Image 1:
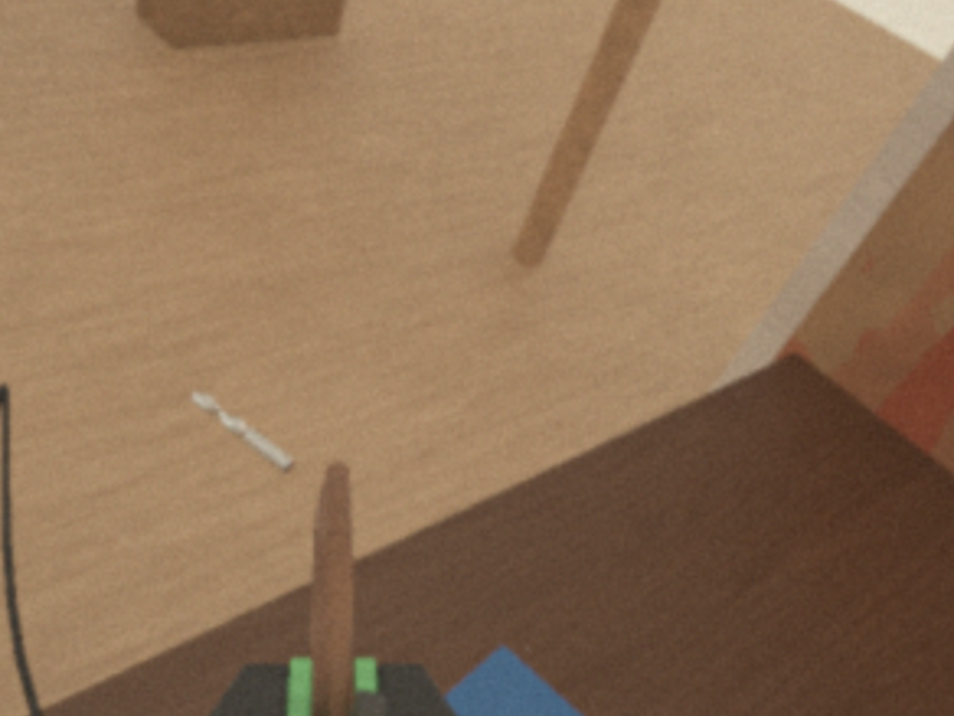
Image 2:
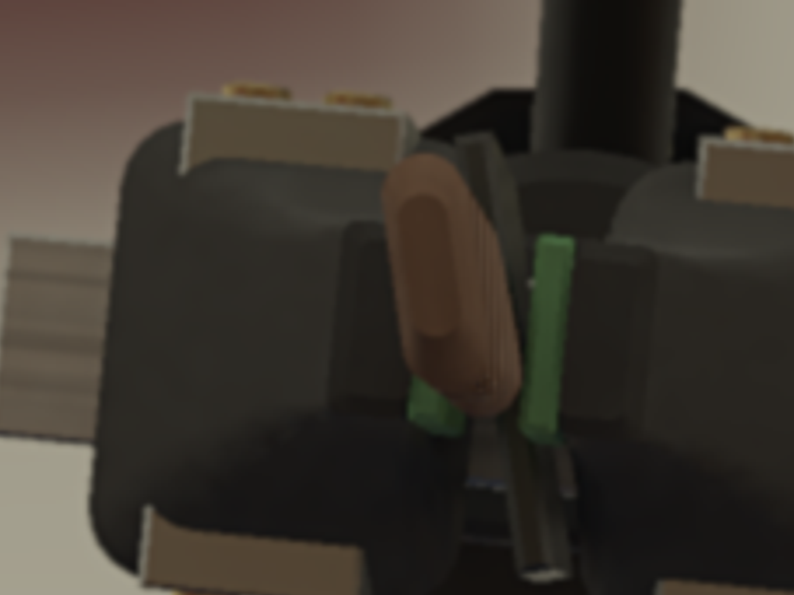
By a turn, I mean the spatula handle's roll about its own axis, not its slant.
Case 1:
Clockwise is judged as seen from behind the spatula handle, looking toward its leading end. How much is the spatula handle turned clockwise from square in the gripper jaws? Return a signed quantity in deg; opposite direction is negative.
14
